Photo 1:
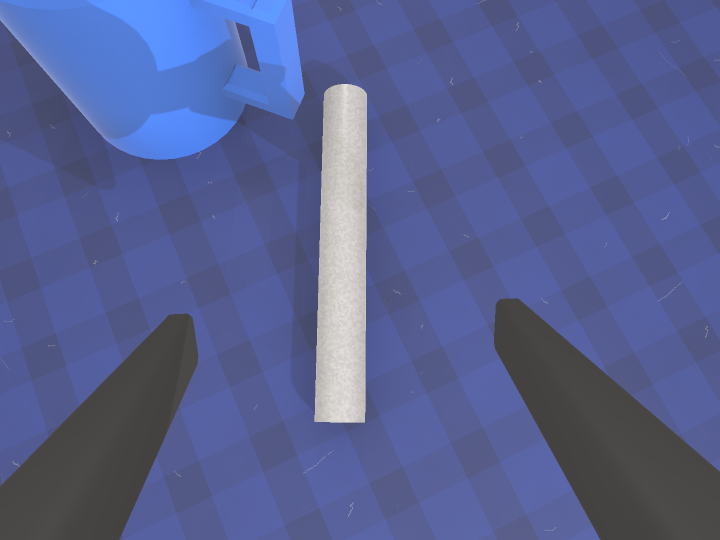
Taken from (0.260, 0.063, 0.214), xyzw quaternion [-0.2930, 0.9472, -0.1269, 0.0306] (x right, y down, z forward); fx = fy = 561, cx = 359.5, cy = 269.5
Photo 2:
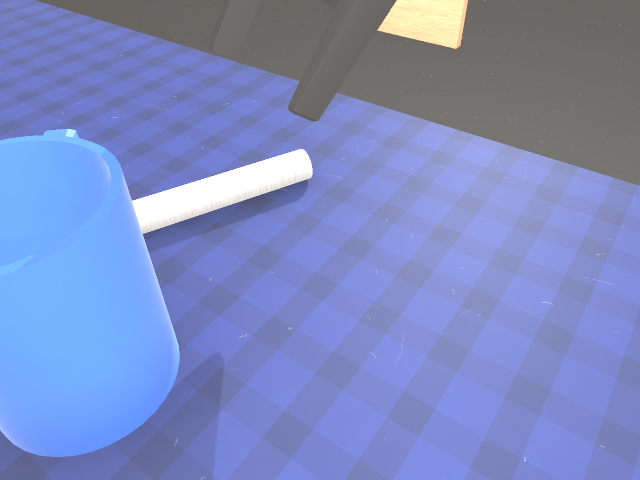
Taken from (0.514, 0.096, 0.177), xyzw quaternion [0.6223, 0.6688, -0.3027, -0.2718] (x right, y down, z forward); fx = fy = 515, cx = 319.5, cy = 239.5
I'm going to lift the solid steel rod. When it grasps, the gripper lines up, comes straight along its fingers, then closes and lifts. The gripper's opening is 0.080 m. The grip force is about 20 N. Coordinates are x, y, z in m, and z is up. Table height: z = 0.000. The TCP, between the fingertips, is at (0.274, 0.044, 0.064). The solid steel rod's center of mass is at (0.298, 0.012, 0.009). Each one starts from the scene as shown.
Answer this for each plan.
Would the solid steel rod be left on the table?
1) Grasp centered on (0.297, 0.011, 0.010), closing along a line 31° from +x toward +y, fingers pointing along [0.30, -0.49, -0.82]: No.
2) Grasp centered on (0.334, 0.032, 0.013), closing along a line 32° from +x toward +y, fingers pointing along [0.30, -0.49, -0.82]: Yes.
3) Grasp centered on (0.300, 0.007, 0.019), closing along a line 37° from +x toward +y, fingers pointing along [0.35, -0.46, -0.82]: Yes.
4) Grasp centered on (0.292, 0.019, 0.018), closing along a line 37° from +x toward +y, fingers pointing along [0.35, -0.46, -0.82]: Yes.
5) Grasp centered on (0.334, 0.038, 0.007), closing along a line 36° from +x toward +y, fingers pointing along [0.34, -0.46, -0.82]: Yes.
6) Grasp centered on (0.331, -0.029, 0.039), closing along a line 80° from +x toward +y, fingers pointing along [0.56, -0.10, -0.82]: Yes.
